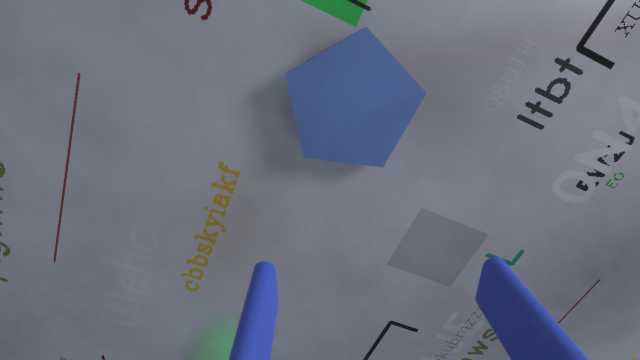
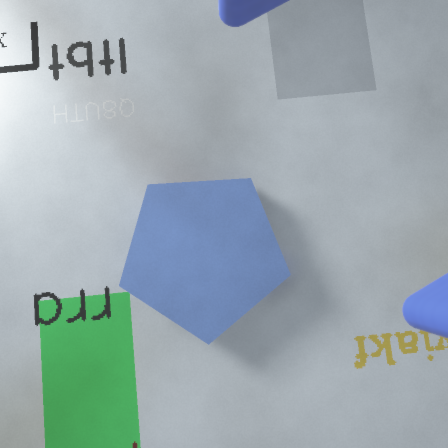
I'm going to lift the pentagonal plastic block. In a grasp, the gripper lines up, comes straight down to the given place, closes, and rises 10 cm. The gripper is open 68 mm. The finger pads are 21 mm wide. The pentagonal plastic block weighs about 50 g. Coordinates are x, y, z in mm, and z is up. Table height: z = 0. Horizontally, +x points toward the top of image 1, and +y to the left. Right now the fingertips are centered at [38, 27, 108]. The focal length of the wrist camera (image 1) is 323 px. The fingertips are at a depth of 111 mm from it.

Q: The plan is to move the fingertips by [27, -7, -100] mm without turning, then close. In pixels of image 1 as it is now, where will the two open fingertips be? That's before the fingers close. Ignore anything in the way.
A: [305, 131] and [419, 129]

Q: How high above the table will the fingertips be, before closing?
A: 8 mm

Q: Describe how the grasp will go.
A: A finger hits the pentagonal plastic block on the way in.

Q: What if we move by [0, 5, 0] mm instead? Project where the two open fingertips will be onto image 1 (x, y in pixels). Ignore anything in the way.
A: [263, 282] and [461, 278]

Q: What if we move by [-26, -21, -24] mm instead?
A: [333, 292] and [487, 289]

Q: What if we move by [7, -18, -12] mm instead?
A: [330, 245] and [514, 242]

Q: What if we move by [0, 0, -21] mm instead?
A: [283, 247] and [453, 244]
